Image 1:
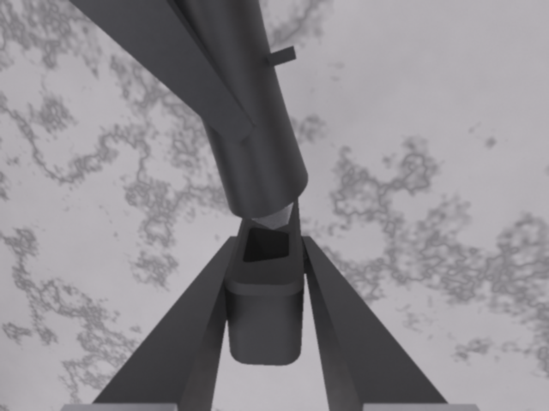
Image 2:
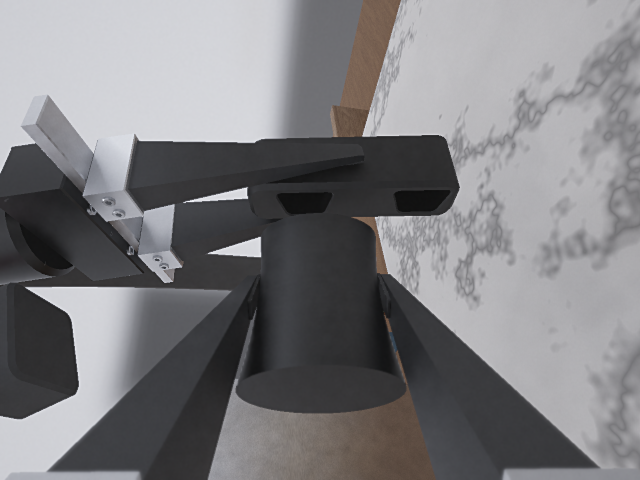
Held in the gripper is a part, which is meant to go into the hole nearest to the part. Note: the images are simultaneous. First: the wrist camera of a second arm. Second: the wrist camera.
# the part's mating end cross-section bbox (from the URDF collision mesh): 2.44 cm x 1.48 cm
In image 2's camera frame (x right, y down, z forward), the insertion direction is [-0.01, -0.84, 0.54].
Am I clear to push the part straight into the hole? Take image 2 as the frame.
No. Tilt the part's rear end 16.4 deg farther from the camera, pivoting on its tip. Move the part 6 mm left and 4 mm closer to the camera. Then push it straight in.
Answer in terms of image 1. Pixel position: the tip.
[280, 221]
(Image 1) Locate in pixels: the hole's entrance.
[267, 242]
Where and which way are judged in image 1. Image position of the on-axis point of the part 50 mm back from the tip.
[236, 83]
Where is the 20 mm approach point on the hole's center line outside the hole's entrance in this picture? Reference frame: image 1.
[267, 191]
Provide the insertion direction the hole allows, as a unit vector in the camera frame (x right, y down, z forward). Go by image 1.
[0.01, 0.91, 0.42]
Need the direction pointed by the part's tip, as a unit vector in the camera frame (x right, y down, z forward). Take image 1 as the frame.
[0.29, 0.88, 0.39]
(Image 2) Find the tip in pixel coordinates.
[317, 219]
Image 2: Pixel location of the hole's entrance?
[305, 204]
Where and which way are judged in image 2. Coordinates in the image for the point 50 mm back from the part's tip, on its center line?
[319, 301]
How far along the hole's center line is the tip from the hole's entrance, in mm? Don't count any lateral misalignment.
6 mm
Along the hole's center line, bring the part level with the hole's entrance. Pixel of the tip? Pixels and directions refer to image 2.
[317, 210]
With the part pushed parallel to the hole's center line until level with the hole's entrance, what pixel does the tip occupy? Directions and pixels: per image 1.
[279, 234]
